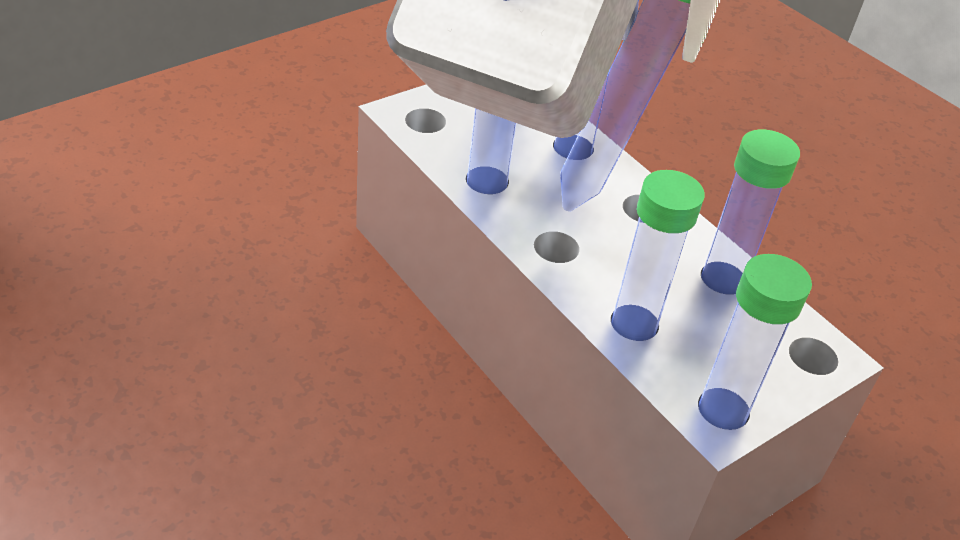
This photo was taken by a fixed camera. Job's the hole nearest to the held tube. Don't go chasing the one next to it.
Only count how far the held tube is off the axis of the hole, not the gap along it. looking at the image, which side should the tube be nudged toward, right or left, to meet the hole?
left

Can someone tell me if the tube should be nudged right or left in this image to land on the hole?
It should be nudged left.

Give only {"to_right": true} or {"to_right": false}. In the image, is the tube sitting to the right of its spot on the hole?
{"to_right": true}

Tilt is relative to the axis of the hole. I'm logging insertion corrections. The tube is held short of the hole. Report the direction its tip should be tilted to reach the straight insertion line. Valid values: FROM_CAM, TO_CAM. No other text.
TO_CAM

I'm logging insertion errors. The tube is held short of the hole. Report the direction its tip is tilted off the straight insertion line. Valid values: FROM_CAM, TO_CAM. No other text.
FROM_CAM

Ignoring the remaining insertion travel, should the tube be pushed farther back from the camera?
No.

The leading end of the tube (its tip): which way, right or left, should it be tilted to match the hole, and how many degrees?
Right, 11°

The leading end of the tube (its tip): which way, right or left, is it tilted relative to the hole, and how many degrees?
Left, 11°
